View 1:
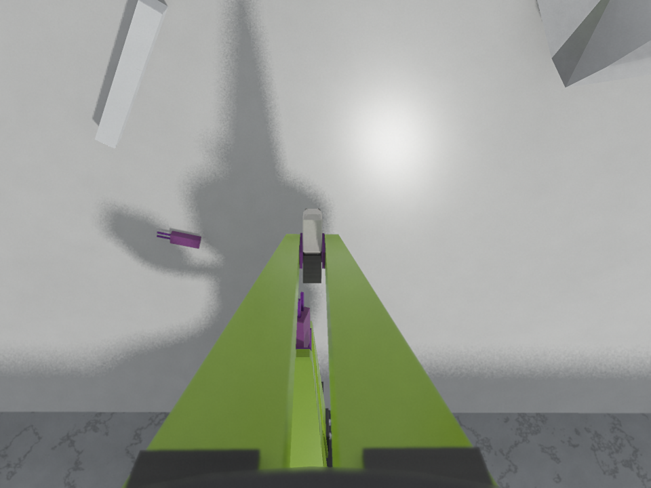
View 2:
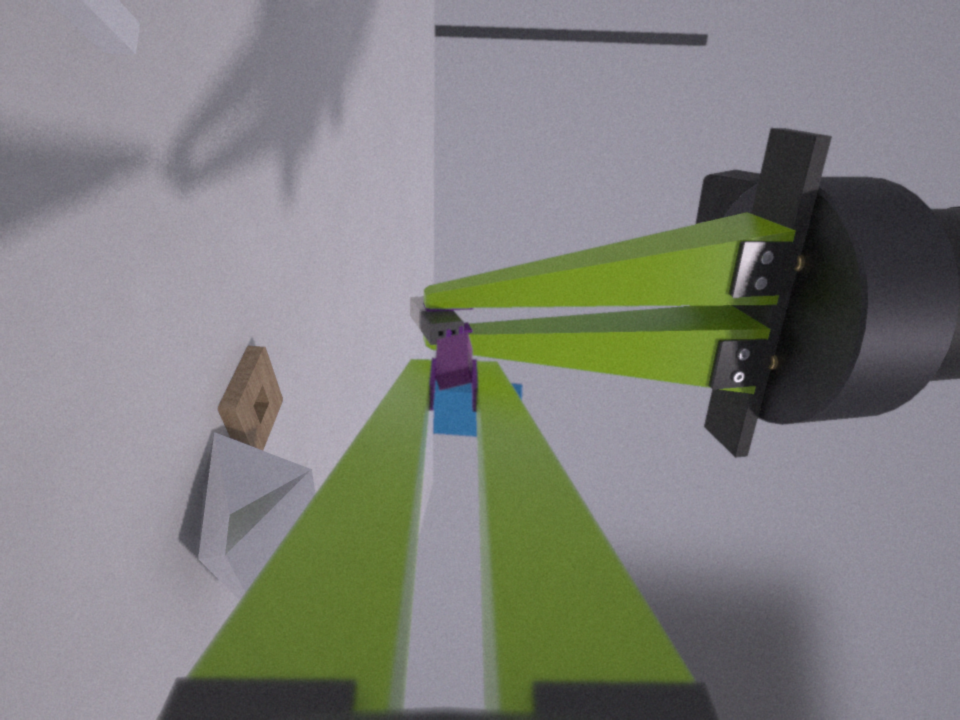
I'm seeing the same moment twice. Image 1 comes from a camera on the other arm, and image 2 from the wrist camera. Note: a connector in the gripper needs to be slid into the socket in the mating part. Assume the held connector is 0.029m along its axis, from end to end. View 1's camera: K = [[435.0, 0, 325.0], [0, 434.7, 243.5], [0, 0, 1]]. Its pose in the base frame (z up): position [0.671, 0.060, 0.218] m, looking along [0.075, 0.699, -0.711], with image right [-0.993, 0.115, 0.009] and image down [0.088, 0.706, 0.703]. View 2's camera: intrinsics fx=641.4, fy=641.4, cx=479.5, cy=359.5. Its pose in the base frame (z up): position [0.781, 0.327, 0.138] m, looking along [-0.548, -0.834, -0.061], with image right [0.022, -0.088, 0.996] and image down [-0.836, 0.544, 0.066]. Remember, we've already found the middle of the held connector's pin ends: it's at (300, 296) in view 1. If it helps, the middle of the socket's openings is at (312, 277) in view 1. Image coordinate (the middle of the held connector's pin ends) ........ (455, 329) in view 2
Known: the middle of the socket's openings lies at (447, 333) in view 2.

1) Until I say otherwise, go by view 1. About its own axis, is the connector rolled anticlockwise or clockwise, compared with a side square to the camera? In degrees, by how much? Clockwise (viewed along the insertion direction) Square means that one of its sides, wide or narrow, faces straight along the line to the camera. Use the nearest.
Hard to tell from this view: probably between 15° anticlockwise and 51° anticlockwise. I'd look again from closer, or from another side.

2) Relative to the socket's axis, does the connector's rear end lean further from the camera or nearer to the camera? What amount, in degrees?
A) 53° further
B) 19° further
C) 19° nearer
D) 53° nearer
B

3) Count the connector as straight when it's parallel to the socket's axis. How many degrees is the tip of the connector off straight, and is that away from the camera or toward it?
19°, toward the camera

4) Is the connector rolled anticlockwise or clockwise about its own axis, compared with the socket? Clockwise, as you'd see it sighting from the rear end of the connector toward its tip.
Anticlockwise

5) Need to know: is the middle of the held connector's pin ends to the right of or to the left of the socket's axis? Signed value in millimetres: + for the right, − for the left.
-4.1

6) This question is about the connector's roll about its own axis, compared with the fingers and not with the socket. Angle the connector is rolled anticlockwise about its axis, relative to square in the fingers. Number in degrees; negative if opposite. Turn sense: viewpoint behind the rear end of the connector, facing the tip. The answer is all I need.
17

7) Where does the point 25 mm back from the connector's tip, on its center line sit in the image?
(301, 341)

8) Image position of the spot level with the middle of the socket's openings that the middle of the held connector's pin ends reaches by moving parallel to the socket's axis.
(300, 277)

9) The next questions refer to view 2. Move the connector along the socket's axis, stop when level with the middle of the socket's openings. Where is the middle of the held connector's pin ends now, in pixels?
(446, 319)

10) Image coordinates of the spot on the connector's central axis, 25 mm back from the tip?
(454, 371)

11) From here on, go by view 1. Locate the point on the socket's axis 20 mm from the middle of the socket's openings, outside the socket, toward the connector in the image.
(312, 327)

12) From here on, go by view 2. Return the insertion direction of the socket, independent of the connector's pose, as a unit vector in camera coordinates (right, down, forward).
[-0.34, -0.41, 0.84]

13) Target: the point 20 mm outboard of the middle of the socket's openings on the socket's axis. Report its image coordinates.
(470, 363)

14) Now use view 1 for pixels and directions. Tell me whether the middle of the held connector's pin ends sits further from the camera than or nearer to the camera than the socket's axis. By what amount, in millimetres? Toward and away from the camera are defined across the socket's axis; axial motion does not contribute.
Further, 0.2 mm

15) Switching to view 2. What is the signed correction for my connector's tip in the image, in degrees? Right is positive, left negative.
-19°

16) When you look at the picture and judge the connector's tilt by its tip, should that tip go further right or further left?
The tip should go further left.
